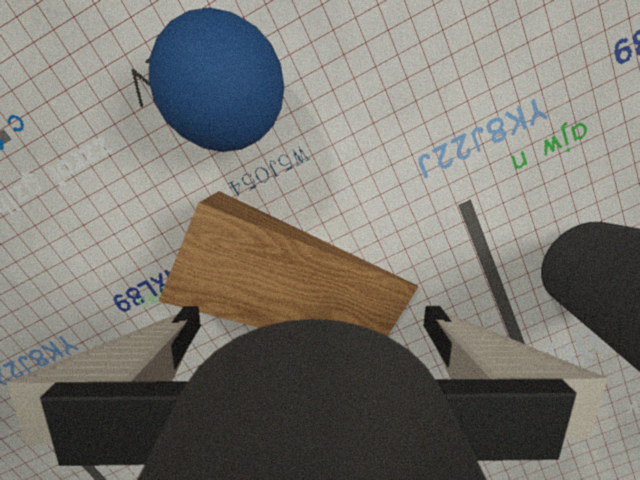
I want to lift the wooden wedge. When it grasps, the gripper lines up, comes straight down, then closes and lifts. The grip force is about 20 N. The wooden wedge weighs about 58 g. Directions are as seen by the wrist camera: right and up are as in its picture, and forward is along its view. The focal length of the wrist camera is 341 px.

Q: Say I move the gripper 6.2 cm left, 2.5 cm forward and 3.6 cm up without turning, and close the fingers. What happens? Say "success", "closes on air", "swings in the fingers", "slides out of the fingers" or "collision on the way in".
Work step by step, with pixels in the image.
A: Open fingertips: (82, 225) and (271, 225)
Their height above the table: 1.5 cm
Way in: a finger hits the wooden wedge at (270, 230).
Answer: collision on the way in

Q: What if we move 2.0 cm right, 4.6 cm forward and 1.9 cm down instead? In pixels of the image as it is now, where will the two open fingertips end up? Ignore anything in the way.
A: (269, 333) and (434, 332)

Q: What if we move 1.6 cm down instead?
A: (200, 357) and (423, 356)

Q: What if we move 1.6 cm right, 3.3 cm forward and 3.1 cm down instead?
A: (257, 365) and (434, 364)

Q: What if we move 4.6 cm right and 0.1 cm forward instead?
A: (321, 316) and (542, 315)
